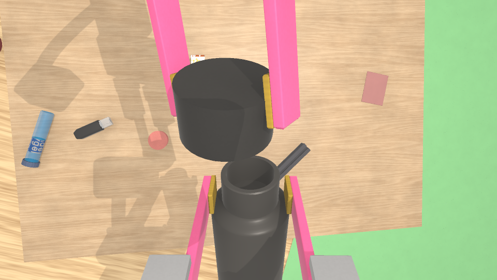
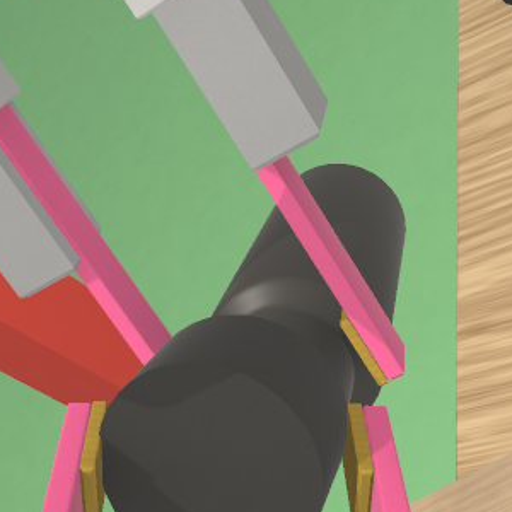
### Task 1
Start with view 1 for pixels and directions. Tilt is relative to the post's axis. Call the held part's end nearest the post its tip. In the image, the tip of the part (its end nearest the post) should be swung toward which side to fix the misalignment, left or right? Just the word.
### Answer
right
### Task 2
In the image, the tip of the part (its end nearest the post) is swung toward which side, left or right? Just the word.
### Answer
left
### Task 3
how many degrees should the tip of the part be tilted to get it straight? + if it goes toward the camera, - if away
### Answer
+5°
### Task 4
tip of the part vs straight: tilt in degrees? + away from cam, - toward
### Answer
+5°
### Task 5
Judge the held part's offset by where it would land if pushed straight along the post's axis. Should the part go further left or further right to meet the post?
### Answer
right
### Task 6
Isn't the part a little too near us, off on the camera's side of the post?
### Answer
Yes
